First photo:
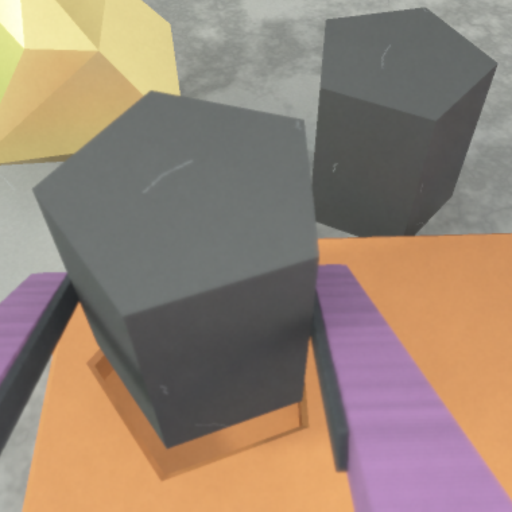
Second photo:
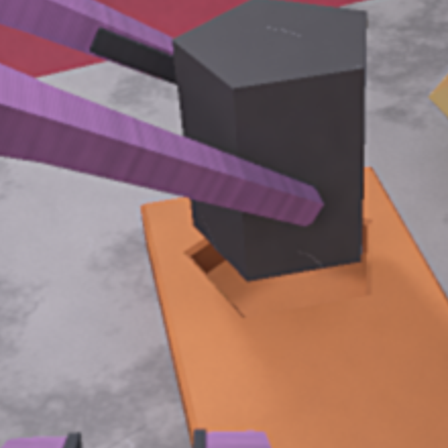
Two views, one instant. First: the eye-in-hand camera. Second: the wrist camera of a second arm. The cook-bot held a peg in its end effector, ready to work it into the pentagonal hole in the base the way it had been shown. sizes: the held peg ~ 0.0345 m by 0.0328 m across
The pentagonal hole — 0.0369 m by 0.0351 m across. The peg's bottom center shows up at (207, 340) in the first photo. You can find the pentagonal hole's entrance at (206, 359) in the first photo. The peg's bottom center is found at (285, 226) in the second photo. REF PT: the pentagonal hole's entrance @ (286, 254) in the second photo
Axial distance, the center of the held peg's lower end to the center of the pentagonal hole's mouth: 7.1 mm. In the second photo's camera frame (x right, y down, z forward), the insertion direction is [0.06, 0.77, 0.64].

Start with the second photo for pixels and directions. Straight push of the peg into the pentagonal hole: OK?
Yes. It's lined up and straight, so guide it straight in.
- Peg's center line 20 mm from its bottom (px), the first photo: (198, 272)
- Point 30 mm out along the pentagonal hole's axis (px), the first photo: (191, 260)
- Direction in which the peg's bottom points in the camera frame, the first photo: [0.01, 0.65, 0.76]
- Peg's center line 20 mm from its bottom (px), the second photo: (282, 135)
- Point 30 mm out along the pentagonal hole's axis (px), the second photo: (280, 119)
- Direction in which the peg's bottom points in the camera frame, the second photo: [0.06, 0.77, 0.64]
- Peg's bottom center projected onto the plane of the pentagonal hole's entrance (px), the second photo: (287, 256)
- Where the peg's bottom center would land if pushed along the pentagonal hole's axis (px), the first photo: (210, 359)
